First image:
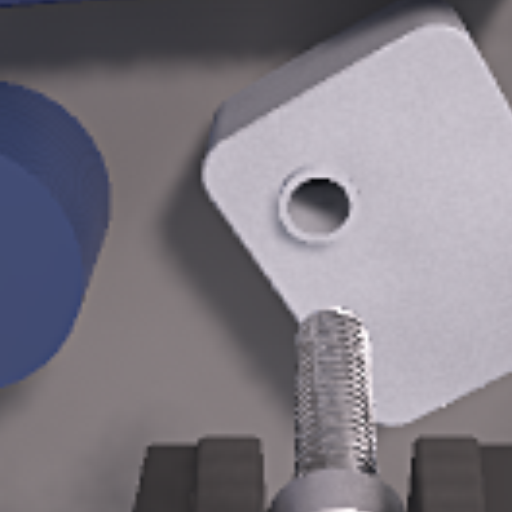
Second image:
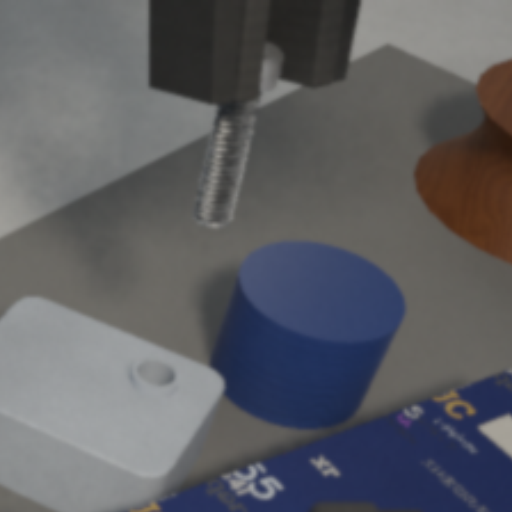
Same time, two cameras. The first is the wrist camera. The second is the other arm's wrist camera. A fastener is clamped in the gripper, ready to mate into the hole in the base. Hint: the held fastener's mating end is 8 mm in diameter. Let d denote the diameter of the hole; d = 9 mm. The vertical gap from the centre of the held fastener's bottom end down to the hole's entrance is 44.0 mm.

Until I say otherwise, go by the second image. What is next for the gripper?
Tilt the fastener's rear end 4 deg right and 5 deg closer to the camera, pivoting on its leading end. Move the fastener 0.2 cm left and 0.3 cm farther from the camera. Then guide it straight in.
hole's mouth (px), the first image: (318, 206)
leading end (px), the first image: (333, 335)
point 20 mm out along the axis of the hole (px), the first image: (321, 266)
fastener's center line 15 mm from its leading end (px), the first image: (334, 425)
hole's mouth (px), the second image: (156, 373)
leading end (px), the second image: (211, 218)
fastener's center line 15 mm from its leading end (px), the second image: (227, 148)
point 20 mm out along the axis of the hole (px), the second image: (177, 304)
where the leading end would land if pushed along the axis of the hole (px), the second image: (161, 382)
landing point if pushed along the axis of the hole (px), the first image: (324, 186)
